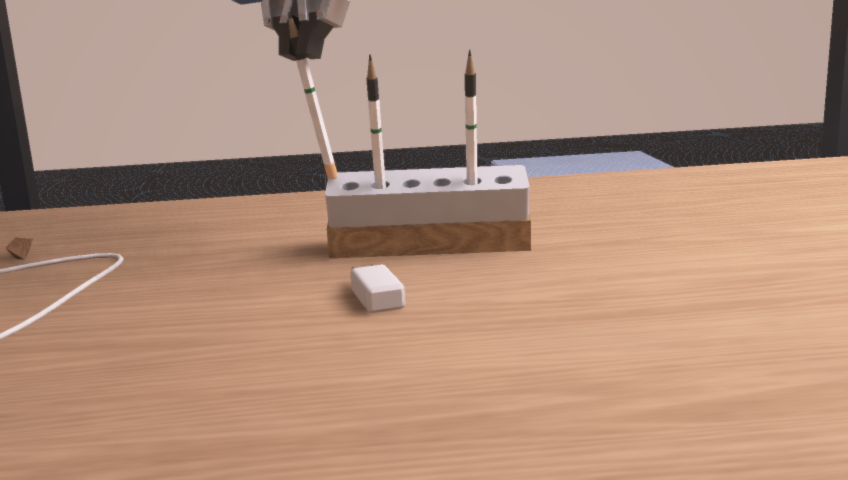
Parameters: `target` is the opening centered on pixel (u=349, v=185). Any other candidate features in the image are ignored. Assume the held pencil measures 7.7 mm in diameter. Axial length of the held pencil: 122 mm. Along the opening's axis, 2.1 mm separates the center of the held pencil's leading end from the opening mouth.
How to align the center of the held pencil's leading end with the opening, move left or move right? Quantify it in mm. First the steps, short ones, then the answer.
Leading end at [333, 178], opening at [349, 185]
Gap along the axis ≈ 2.1 mm
Pushed straight in, it lands at [333, 180]
Its miss has a component of 15.9 px left
Scale that way ≈ 1.37 px/mm
Offset = 15.9 / 1.37 = 11.6 mm
Final answer: right, 11.6 mm
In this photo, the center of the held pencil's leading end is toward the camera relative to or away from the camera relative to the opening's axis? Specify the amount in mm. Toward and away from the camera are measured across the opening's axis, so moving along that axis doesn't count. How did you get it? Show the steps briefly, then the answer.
Leading end at [333, 178], opening at [349, 185]
Gap along the axis ≈ 2.1 mm
Pushed straight in, it lands at [333, 180]
Its miss has a component of 6.7 px away from the camera
Scale that way ≈ 0.62 px/mm
Offset = 6.7 / 0.62 = 10.8 mm
Final answer: away, 10.8 mm
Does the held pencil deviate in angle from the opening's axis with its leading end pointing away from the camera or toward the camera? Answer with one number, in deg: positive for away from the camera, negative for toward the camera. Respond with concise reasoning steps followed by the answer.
If it were straight, the held pencil would be seen about 64° from end-on
It's seen about 72° from end-on
Its back end leans 72 - 64 = 8° away from the camera, so its leading end points toward the camera
Final answer: -8
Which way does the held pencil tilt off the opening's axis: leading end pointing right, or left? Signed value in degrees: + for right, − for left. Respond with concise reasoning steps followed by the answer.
Leading end at [333, 178]
50 mm back along its center line: [315, 113]
If it were straight, that would be at [326, 114]
The difference has a component of 10.2 px left
At about 1.42 px/mm, that's 10.2 / 1.42 = 7.2 mm
Its back end leans asin(7.2 / 50) = 8° that way, so its leading end points right
Final answer: +8
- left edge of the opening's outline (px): [341, 186]
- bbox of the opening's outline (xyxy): [341, 181, 358, 189]
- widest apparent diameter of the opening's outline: 17 px
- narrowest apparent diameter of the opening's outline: 8 px
